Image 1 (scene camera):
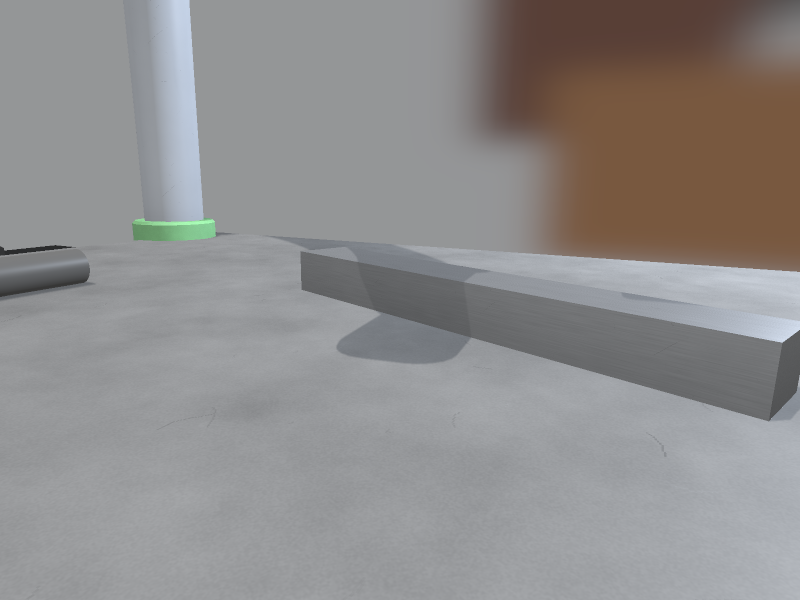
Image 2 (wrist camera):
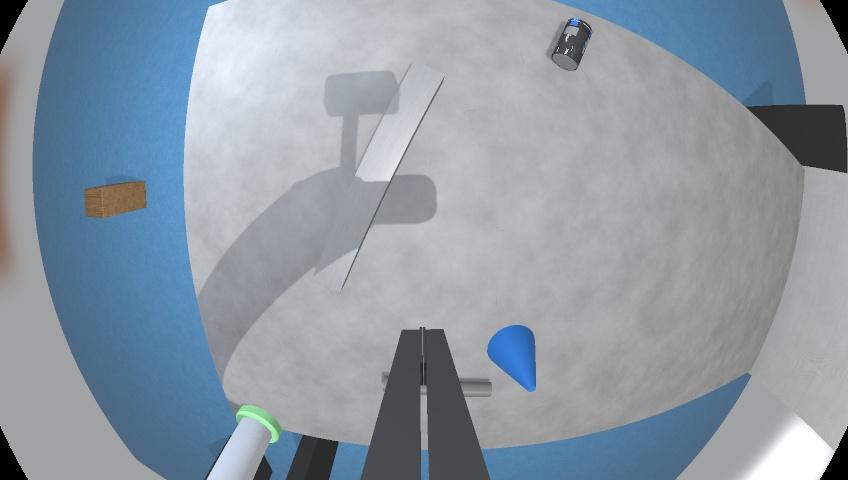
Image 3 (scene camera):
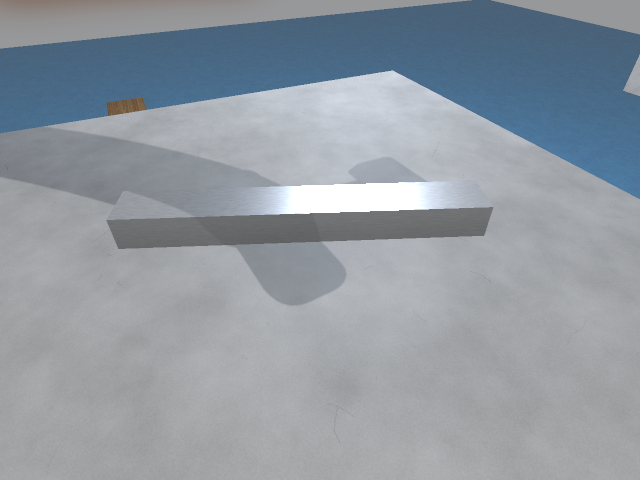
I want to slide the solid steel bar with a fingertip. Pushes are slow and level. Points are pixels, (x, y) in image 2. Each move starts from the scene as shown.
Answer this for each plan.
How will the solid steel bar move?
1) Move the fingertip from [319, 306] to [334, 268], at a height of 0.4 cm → It slides along with almost no turn.
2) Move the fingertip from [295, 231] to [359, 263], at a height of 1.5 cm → It slides, and turns counterclockwise by about 20° (seen from above).
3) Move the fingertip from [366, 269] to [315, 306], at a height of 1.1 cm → It slides along with almost no turn.
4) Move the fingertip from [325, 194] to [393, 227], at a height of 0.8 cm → It slides, and turns counterclockwise by about 30° (seen from above).
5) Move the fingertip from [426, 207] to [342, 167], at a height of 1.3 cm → It slides, and turns clockwise by about 25° (seen from above).
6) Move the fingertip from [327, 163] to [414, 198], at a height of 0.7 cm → It slides, and turns counterclockwise by about 30° (seen from above).
